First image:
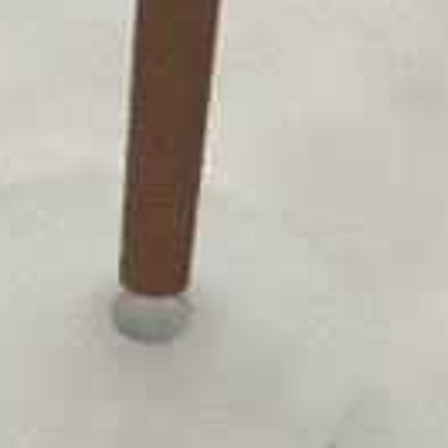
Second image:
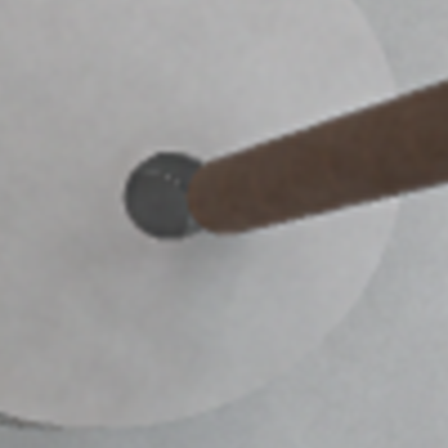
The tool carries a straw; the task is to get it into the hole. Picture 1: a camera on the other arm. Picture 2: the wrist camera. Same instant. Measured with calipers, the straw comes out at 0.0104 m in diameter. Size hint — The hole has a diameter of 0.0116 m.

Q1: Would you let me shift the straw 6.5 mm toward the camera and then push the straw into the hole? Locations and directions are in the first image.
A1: Not yet. Tilt the straw's rear end 7.1 deg toward the camera, pivoting on its tip. Then make that move, and slide it straight in.
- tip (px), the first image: (154, 275)
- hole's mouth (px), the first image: (151, 314)
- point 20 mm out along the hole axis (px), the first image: (157, 209)
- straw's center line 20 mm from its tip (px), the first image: (164, 157)
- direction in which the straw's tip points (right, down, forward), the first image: [-0.04, 0.70, 0.72]
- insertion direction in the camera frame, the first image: [0.00, 0.61, 0.80]
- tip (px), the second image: (227, 196)
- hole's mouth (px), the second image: (172, 195)
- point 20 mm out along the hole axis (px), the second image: (208, 172)
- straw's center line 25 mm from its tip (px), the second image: (304, 173)
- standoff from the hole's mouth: 1.3 mm
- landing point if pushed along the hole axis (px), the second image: (225, 197)
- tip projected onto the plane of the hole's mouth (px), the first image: (154, 281)
